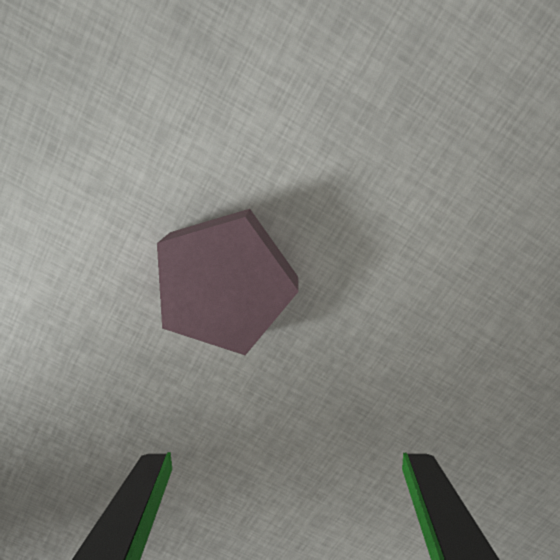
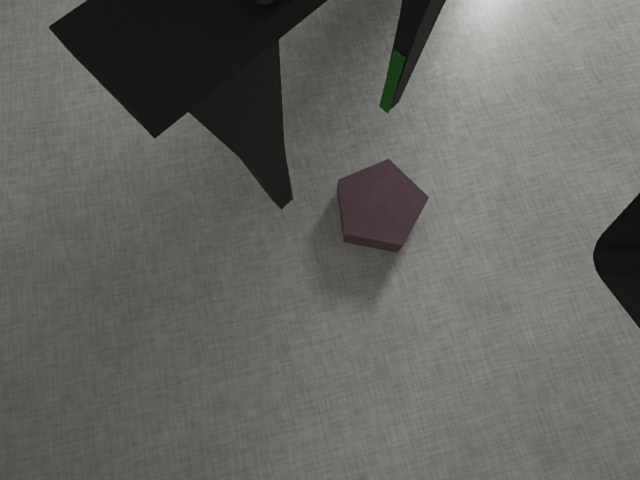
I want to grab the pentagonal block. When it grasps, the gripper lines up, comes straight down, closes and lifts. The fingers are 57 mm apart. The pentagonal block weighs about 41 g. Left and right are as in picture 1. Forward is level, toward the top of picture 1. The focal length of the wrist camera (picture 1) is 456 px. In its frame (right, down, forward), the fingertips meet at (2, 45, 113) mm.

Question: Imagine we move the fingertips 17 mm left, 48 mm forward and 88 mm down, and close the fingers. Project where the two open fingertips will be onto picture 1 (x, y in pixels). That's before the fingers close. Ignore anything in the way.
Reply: (177, 209) and (319, 207)

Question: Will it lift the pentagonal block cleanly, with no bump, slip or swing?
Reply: No.

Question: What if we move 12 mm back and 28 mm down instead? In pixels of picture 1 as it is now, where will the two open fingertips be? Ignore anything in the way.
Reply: (196, 431) and (378, 431)

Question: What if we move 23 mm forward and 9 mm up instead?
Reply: (153, 400) and (421, 399)

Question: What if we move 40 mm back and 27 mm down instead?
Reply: (201, 503) and (373, 503)
